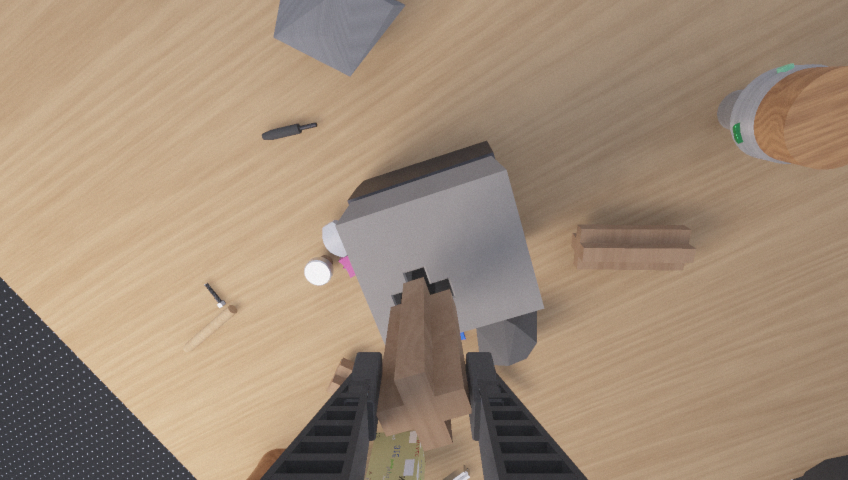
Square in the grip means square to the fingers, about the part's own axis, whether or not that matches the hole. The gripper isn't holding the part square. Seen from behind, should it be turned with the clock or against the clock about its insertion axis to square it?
It should be turned with the clock.
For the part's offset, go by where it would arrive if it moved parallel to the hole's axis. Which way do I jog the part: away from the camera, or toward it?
away
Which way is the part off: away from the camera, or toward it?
toward
